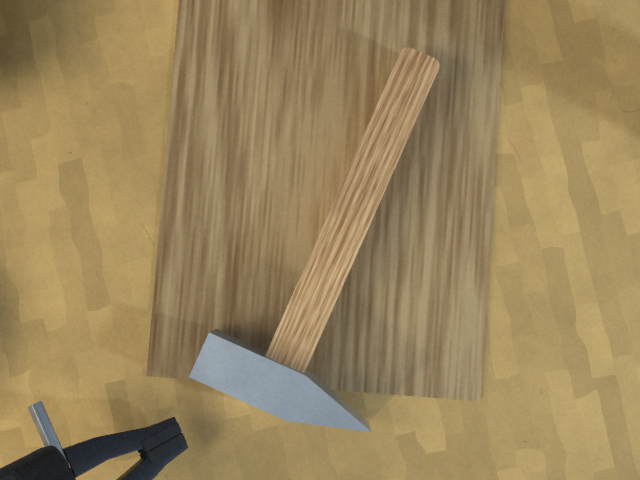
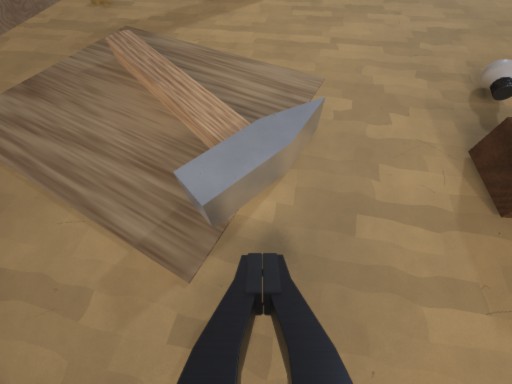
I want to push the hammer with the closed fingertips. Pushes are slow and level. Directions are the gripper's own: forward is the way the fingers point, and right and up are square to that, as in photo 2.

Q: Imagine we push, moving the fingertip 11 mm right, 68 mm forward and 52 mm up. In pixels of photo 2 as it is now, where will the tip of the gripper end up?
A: (275, 144)

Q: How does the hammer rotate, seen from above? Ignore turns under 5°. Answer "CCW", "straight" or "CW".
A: CCW

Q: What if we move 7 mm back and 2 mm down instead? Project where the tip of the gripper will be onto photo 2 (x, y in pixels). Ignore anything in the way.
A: (262, 274)

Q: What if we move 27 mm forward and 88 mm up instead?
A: (259, 82)
